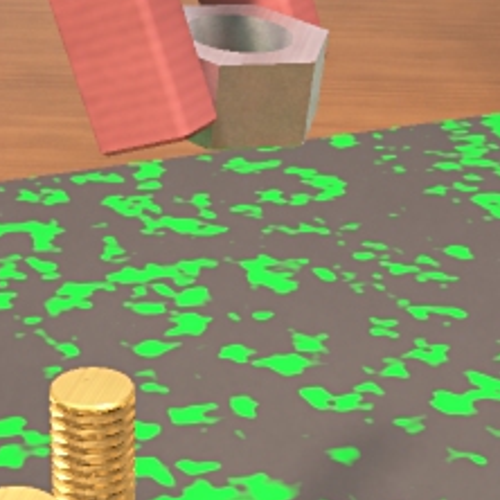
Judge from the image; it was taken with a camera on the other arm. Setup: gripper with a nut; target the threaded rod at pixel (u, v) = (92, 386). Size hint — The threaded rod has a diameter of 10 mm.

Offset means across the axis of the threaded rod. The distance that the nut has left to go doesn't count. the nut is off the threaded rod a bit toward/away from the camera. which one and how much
toward, 5.7 mm

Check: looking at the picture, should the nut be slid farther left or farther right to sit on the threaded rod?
Farther left

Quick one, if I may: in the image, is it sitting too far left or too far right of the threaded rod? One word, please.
right

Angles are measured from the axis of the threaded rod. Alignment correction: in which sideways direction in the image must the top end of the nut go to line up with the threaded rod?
Left

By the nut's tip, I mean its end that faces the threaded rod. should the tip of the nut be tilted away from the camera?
no
